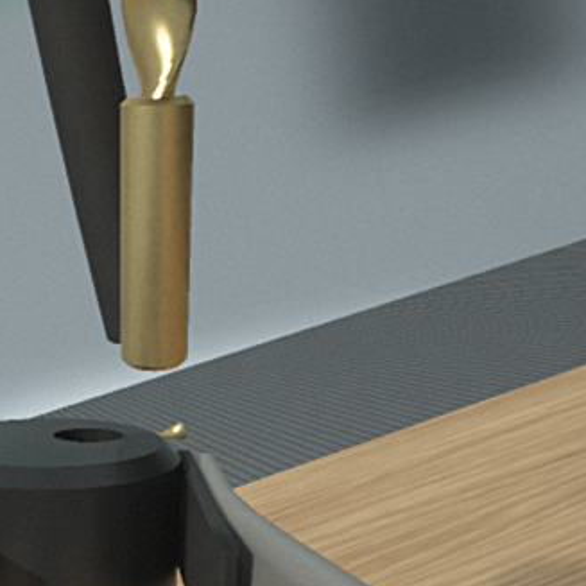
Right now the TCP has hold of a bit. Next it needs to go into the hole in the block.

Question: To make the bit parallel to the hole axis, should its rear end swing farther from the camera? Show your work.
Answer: If it were straight, the bit would be seen about 83° from end-on
It's seen about 72° from end-on
Its rear end leans 83 - 72 = 11° closer to the camera, so its leading end points farther from the camera
=> Yes

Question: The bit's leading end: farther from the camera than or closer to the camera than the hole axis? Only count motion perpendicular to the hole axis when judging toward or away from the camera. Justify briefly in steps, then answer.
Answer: Leading end at [154, 363], hole at [88, 435]
Gap along the axis ≈ 10.8 mm
Pushed straight in, it lands at [152, 431]
Its miss has a component of 4.7 px farther from the camera
Scale that way ≈ 1.26 px/mm
Offset = 4.7 / 1.26 = 3.7 mm
=> Farther
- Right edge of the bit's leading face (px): [180, 362]
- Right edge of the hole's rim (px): [124, 435]
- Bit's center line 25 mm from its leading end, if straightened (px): [157, 197]
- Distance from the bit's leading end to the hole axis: 10.7 mm
